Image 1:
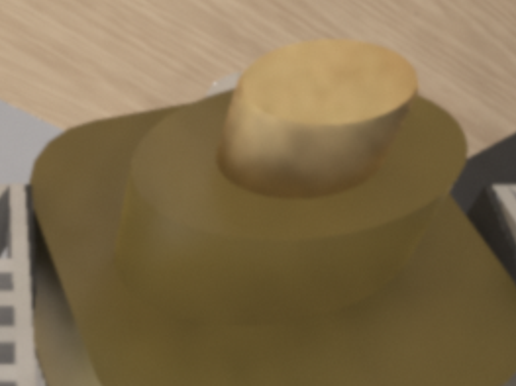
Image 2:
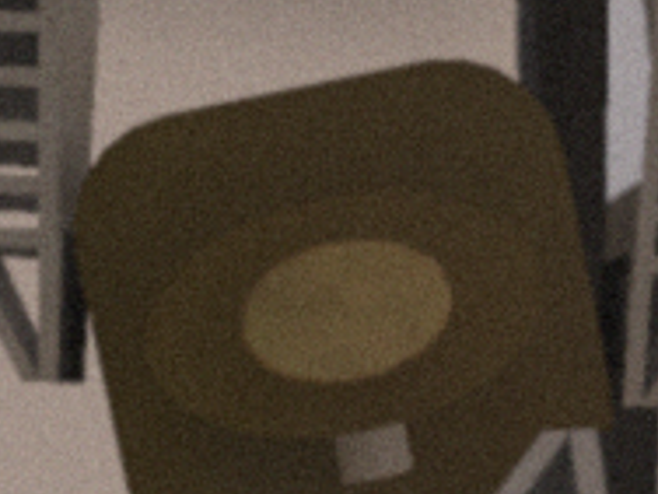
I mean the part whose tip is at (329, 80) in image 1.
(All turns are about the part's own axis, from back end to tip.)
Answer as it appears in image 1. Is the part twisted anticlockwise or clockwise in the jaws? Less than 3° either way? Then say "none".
Anticlockwise

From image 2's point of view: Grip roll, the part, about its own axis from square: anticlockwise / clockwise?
Anticlockwise

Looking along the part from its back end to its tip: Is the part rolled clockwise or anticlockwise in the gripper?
Clockwise
